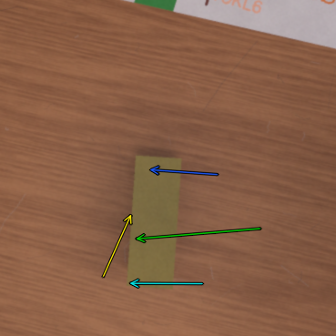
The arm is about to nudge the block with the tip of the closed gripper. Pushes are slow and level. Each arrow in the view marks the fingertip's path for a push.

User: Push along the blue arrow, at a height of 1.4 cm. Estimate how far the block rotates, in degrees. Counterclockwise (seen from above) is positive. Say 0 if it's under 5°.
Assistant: 31
